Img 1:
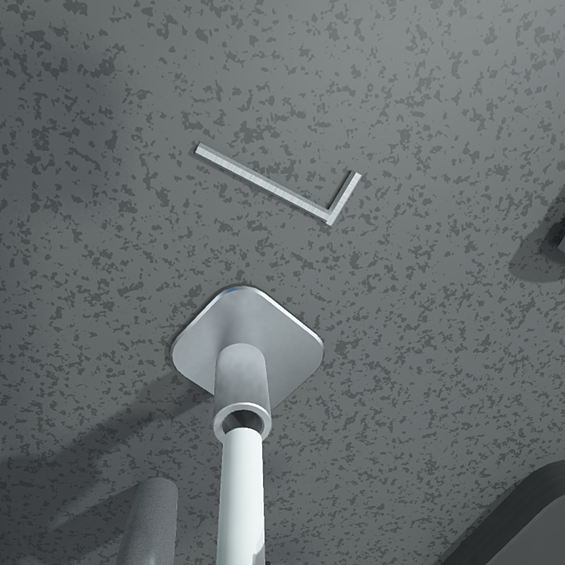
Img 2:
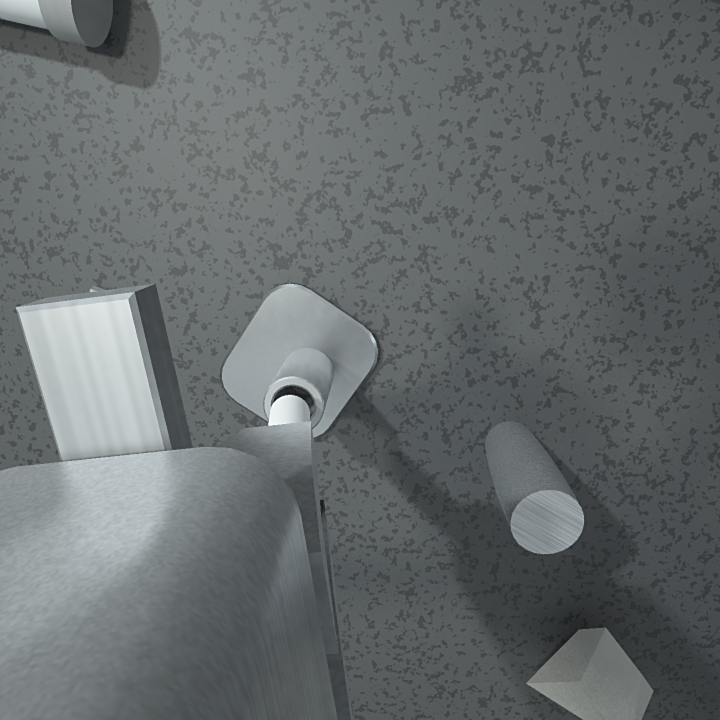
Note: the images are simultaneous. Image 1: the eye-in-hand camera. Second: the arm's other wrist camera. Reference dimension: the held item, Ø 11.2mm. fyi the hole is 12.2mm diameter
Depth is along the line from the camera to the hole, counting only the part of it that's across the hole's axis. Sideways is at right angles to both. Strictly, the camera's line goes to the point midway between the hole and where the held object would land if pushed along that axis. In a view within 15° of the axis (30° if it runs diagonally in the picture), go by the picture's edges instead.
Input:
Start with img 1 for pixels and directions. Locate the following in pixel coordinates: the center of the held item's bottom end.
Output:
[242, 438]

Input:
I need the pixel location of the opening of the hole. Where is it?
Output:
[242, 426]

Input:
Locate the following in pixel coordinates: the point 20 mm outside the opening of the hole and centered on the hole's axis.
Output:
[243, 480]

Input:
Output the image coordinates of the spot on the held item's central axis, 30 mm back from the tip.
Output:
[241, 542]

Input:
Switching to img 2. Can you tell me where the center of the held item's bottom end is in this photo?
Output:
[290, 412]

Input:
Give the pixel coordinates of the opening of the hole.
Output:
[293, 406]

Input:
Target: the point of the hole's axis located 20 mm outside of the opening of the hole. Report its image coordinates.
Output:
[281, 433]

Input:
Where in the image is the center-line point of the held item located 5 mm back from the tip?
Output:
[289, 419]

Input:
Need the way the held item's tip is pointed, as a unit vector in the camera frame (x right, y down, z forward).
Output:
[-0.10, -0.29, 0.95]

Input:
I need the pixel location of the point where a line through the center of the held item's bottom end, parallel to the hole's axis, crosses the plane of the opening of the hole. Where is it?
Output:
[292, 406]

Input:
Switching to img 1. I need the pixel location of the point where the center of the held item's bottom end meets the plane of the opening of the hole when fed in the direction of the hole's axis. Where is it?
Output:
[242, 426]

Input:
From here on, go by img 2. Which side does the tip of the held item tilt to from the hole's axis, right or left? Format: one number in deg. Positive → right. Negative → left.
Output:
-8

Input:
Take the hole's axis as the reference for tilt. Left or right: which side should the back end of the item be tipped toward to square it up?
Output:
Left

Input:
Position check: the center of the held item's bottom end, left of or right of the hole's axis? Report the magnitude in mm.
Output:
Left, 0.2 mm

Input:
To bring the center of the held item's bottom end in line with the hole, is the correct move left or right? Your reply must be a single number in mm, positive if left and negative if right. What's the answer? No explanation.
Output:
-0.2
